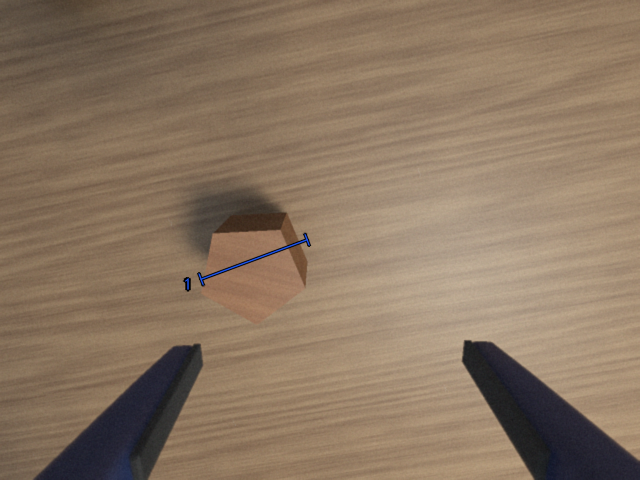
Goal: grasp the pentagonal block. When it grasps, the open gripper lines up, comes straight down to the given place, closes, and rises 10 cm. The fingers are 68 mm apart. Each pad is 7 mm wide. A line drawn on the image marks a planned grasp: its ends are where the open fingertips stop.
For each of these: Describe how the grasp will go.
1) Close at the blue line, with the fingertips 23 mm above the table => It's held firmly, and lifts cleanly.
